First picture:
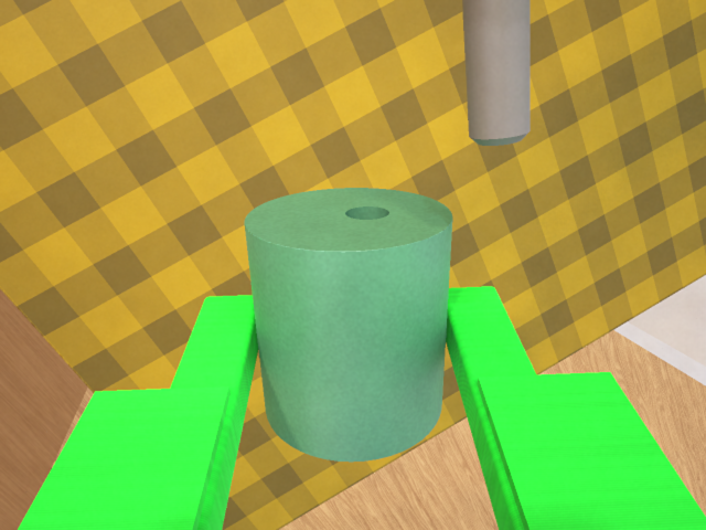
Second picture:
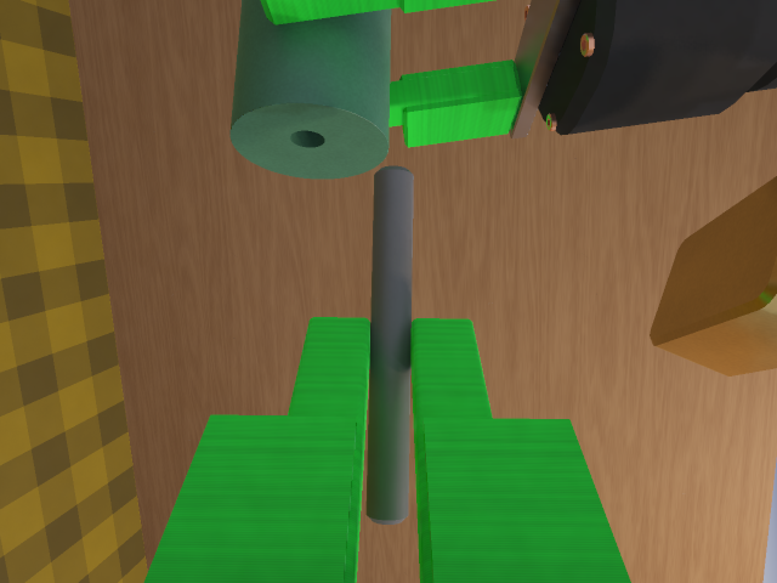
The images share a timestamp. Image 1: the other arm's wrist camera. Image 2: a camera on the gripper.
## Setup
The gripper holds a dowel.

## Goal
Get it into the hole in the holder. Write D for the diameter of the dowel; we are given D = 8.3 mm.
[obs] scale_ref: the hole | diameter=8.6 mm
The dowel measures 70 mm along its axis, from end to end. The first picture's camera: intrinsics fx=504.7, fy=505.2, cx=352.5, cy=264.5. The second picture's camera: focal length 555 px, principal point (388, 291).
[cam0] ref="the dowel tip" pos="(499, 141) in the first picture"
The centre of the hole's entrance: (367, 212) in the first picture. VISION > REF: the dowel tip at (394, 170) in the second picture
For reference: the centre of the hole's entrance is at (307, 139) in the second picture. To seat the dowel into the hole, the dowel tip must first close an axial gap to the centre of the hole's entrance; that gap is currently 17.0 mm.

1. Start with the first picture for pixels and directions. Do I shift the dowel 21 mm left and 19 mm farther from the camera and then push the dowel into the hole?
Not yet. Swing the dowel's back end 7 degrees right, pivoting on its tip. Then make that move, and slide it straight in.
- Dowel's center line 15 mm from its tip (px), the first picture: (496, 24)
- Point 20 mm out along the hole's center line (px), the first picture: (366, 106)
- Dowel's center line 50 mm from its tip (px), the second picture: (389, 413)
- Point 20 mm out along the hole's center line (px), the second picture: (303, 214)
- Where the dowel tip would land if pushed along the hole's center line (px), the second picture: (395, 97)
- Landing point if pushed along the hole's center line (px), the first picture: (489, 252)
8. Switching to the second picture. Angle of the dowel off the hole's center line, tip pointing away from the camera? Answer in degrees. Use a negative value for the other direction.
-7
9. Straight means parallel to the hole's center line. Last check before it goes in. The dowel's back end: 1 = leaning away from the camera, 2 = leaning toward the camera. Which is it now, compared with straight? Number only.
1
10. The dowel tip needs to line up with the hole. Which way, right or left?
Left
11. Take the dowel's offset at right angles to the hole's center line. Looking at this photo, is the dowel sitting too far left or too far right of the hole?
It's sitting too far right.
